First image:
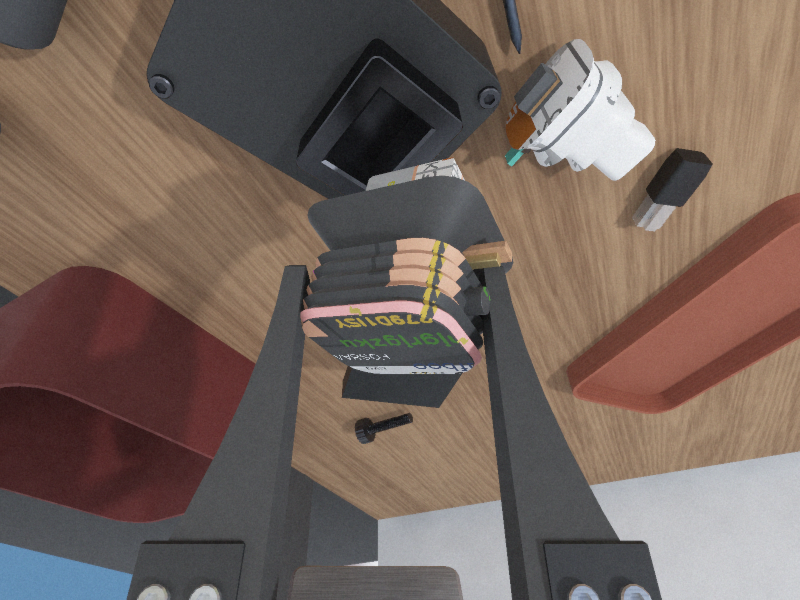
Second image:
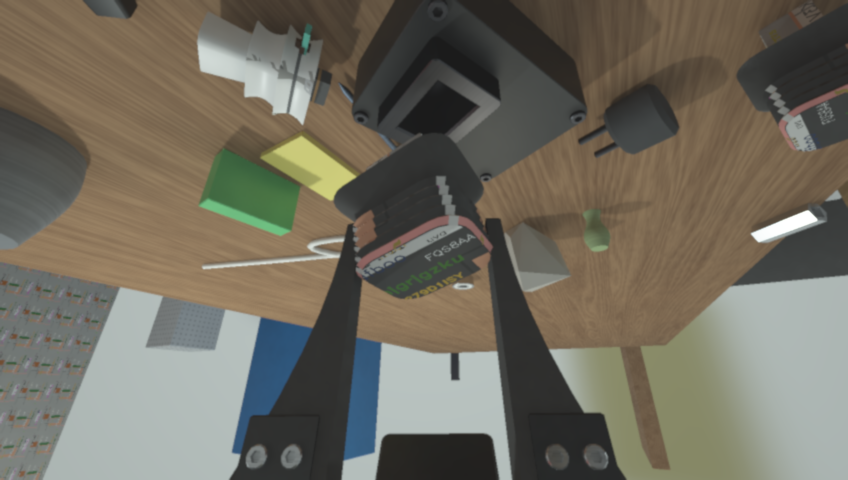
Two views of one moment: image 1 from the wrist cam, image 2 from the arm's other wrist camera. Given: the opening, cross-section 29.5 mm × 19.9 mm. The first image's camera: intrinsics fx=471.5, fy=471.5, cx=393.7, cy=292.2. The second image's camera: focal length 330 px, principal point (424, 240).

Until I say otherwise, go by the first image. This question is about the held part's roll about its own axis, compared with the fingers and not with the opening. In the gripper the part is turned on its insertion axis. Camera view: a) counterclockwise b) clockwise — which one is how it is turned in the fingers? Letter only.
a
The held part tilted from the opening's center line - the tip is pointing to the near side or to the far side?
Near side
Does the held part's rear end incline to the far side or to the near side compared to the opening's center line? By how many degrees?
11° to the far side
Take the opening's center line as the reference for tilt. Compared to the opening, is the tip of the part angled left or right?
Right.
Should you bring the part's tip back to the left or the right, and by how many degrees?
The left, 13°
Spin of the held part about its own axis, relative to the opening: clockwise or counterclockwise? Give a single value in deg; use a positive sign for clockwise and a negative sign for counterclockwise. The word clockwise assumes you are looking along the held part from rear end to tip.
25
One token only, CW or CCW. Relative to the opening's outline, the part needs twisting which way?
CCW
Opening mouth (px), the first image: (377, 146)
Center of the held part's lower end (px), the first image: (422, 186)
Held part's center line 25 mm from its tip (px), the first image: (407, 258)
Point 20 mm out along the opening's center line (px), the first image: (377, 183)
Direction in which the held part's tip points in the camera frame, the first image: [0.19, -0.85, 0.49]
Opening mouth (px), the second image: (435, 118)
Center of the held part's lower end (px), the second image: (403, 162)
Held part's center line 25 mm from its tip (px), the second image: (414, 208)
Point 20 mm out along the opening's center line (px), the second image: (435, 156)
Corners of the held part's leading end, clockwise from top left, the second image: (367, 166), (419, 133), (439, 158), (390, 188)
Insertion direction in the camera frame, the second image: [0.01, -0.91, 0.41]
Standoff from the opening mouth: 22 mm
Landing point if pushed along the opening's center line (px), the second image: (405, 120)
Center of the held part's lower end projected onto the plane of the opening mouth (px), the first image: (418, 144)
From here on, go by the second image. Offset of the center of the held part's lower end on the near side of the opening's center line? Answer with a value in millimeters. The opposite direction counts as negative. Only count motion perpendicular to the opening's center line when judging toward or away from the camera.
-2
